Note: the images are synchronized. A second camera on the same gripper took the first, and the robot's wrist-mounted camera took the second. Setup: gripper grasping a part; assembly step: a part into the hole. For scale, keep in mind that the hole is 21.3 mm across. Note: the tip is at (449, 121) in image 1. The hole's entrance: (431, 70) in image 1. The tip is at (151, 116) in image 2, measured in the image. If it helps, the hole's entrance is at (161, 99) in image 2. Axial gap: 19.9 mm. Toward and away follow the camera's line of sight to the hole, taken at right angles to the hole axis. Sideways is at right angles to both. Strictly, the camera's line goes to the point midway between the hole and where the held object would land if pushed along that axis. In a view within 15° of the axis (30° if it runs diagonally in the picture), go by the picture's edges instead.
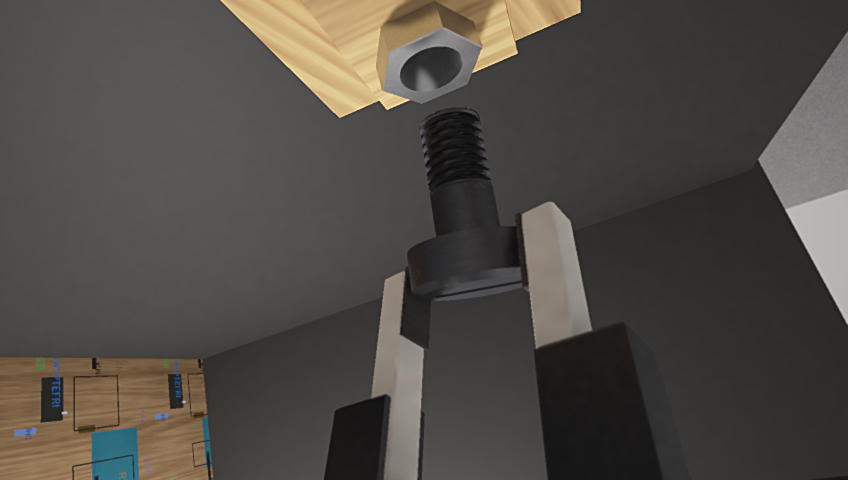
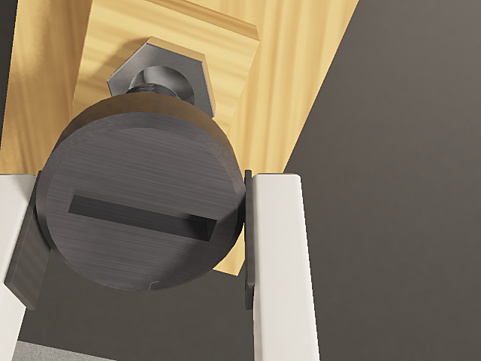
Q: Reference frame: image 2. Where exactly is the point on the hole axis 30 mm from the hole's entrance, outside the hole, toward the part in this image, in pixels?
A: (145, 134)
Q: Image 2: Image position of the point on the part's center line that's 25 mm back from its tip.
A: (148, 151)
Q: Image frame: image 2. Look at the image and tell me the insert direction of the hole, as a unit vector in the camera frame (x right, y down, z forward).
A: [0.00, -0.47, 0.88]
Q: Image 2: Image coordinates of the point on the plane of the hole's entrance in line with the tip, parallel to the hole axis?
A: (161, 94)
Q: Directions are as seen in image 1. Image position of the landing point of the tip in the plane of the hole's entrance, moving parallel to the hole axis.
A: (433, 71)
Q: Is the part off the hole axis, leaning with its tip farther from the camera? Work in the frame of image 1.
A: No
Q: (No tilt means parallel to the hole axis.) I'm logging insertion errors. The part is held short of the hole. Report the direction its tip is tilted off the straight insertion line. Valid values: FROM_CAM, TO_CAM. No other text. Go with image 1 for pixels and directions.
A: TO_CAM
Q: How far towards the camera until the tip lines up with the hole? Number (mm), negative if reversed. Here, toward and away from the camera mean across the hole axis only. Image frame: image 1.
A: 1.2
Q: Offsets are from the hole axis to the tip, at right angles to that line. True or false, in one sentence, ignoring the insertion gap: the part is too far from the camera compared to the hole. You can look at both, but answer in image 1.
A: True, it is too far from the camera.
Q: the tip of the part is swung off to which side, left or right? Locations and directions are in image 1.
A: right
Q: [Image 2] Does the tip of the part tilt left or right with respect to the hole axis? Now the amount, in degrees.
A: 7° left
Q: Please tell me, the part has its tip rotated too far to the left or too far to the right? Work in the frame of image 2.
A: Too far to the left.
